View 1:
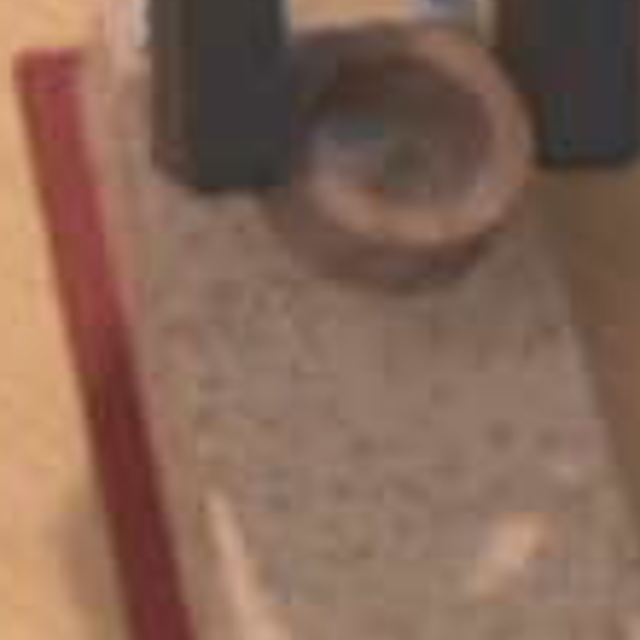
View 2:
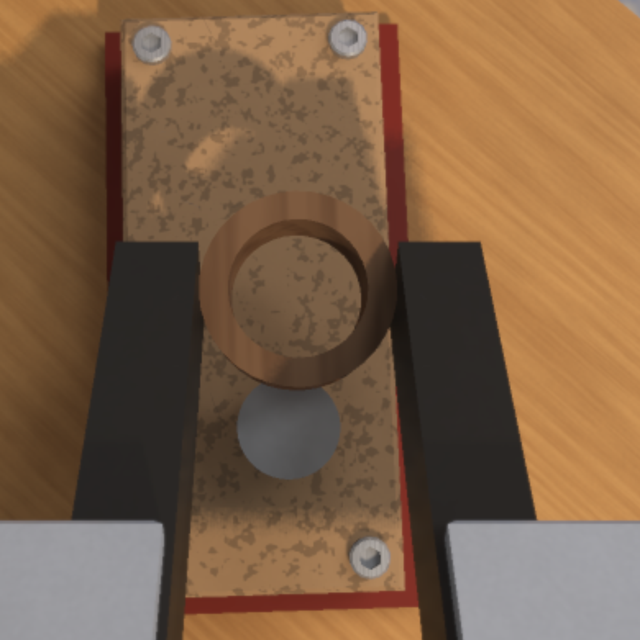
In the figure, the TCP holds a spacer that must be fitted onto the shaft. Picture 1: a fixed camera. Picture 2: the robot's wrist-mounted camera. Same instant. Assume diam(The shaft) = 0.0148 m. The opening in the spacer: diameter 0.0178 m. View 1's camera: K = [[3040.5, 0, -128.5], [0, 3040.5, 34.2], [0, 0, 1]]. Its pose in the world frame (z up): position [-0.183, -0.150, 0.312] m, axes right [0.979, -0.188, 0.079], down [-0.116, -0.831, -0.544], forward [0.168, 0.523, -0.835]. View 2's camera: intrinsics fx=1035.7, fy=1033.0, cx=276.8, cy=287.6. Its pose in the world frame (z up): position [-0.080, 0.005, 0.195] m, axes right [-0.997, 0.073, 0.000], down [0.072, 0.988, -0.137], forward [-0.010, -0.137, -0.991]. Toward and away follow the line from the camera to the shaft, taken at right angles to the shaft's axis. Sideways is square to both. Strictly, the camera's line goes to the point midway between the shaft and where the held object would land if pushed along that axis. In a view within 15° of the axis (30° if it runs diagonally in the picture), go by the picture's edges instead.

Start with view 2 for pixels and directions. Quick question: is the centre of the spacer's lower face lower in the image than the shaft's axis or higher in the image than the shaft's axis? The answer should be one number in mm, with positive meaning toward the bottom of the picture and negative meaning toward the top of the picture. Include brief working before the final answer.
Leading end at (296, 299), shaft at (288, 427)
Gap along the axis ≈ 8.6 mm
Pushed straight on, it lands at (295, 306)
Its miss has a component of 120.6 px toward the top of the picture
Scale that way ≈ 6.91 px/mm
Offset = 120.6 / 6.91 = 17.5 mm
Final answer: -17.5
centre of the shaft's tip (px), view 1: (335, 85)
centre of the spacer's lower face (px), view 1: (377, 187)
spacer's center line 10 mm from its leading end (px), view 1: (400, 136)
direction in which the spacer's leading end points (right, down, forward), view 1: [-0.08, 0.54, 0.84]
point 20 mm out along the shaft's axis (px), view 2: (290, 426)
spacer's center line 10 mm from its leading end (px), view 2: (297, 289)
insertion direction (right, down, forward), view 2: [0.00, 0.14, 0.99]
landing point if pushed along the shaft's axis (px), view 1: (359, 230)
